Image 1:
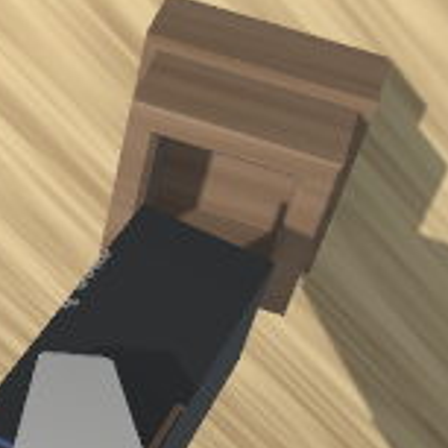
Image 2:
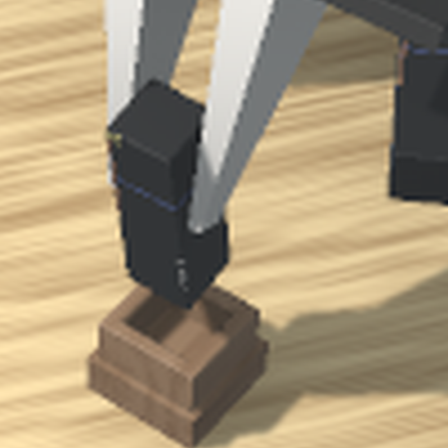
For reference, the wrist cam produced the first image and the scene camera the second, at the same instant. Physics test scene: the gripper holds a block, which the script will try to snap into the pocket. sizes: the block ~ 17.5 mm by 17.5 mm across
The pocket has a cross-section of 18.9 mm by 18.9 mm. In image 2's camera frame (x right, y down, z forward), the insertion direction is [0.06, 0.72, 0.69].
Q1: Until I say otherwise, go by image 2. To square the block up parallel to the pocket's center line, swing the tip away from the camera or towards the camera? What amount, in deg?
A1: Towards, 7°
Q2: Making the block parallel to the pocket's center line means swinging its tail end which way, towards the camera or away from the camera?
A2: Away
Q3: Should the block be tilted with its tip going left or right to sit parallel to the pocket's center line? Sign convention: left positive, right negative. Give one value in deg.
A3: 6
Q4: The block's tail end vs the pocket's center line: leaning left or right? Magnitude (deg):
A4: Left, 6°
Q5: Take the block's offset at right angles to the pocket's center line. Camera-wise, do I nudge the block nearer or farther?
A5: nearer
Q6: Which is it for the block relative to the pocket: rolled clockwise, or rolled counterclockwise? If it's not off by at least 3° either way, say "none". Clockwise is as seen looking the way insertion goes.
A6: none
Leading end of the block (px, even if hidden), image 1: (193, 281)
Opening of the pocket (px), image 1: (211, 215)
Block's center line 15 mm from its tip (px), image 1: (143, 355)
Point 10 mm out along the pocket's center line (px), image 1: (193, 262)
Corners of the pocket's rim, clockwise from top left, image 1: (157, 139), (298, 183), (260, 286), (132, 244)
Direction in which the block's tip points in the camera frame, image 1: [0.47, -0.60, 0.65]
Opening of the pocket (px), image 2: (179, 315)
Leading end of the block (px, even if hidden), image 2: (179, 270)
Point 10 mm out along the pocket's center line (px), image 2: (180, 288)
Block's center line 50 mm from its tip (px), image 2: (163, 142)
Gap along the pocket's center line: 14.6 mm
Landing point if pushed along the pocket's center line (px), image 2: (177, 310)
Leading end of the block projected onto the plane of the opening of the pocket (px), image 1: (220, 211)
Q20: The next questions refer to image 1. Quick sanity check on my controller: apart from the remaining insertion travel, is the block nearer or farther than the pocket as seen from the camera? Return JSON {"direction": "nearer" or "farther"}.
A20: {"direction": "nearer"}
